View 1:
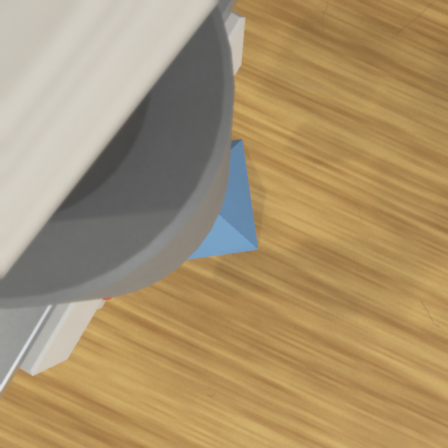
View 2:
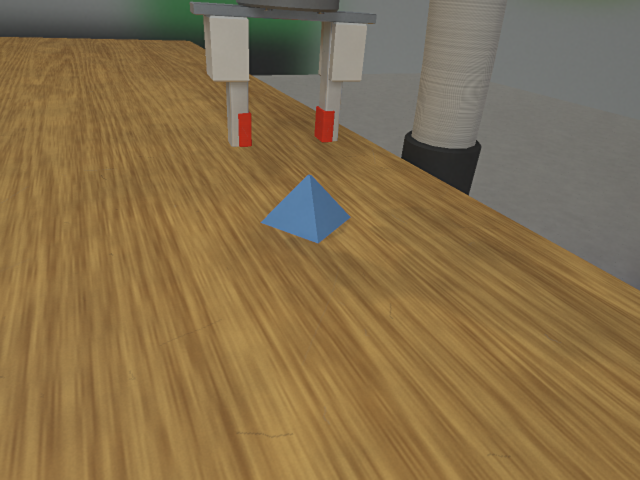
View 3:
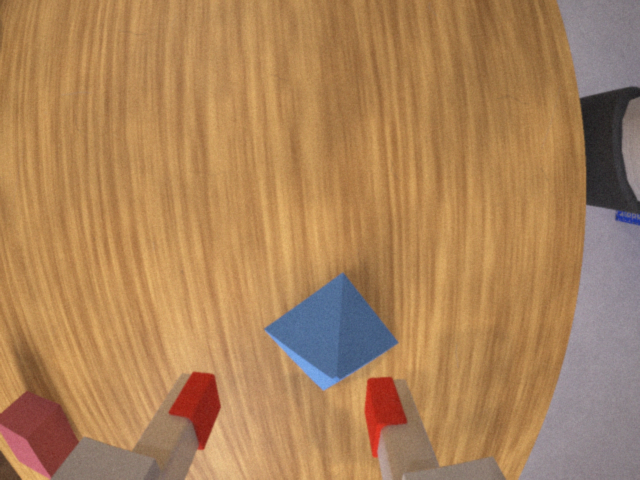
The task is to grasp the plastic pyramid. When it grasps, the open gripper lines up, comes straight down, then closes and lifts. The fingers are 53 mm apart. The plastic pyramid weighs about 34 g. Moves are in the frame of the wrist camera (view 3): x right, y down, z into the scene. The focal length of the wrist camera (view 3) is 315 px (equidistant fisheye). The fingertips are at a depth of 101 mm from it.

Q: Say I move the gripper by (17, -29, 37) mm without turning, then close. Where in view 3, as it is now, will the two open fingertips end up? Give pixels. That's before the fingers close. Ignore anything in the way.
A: (274, 297) and (392, 297)

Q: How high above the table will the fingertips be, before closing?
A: 22 mm

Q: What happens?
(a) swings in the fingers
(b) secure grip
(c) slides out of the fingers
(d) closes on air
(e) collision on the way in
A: d

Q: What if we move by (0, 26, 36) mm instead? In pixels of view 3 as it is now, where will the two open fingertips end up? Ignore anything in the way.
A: (244, 403) and (353, 406)

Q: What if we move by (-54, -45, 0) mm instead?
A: (90, 266) and (208, 271)
